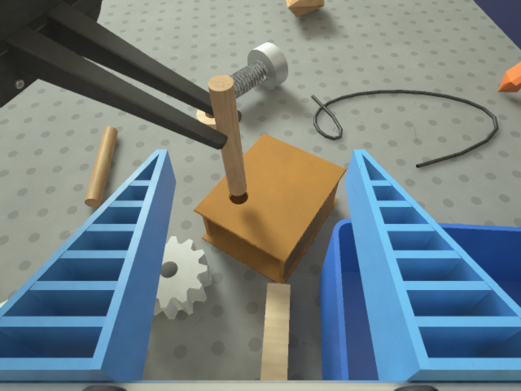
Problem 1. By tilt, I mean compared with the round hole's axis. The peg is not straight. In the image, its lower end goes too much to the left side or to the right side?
right

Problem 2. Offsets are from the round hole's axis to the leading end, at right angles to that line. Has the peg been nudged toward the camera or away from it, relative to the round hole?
Toward it

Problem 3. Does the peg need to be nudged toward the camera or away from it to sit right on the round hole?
Away from it

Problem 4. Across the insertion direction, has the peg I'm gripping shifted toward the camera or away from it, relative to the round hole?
It has shifted toward the camera.

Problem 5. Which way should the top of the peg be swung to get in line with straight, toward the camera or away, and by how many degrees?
Away from the camera, 1.6°

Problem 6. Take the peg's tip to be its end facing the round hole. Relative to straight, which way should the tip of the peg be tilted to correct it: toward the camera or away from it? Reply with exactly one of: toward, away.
toward
